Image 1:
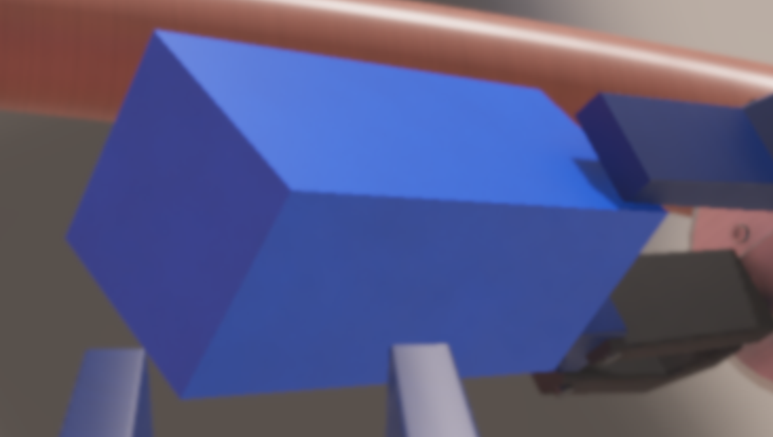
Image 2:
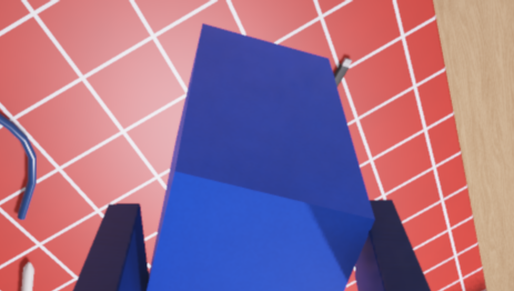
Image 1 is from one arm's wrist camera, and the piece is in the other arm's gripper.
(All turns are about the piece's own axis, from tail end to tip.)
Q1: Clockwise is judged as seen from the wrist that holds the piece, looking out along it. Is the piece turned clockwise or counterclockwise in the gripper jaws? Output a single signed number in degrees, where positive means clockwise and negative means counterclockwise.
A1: 16

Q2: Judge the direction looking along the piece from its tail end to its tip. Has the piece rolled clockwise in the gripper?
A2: Yes
